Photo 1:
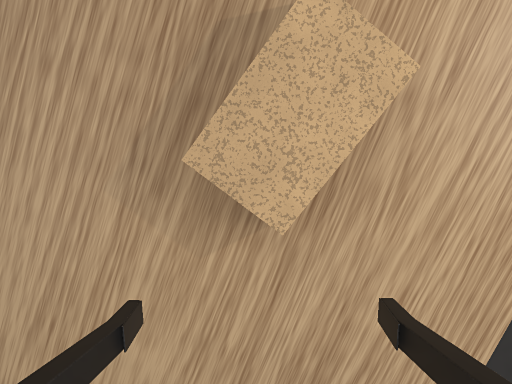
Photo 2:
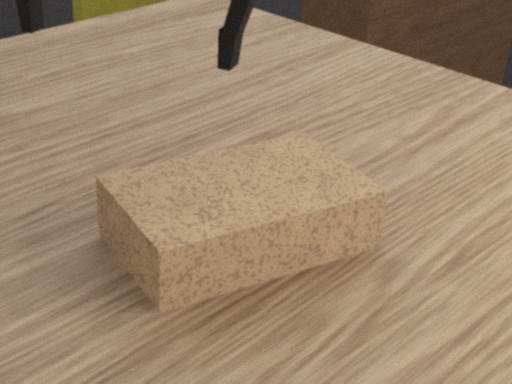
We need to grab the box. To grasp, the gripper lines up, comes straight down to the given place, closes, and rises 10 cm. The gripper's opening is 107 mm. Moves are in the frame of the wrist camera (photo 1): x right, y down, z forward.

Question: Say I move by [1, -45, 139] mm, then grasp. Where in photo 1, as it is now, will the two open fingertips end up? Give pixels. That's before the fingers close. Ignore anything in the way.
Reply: [199, 202] and [318, 200]

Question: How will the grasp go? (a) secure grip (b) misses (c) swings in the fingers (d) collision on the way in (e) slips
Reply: e
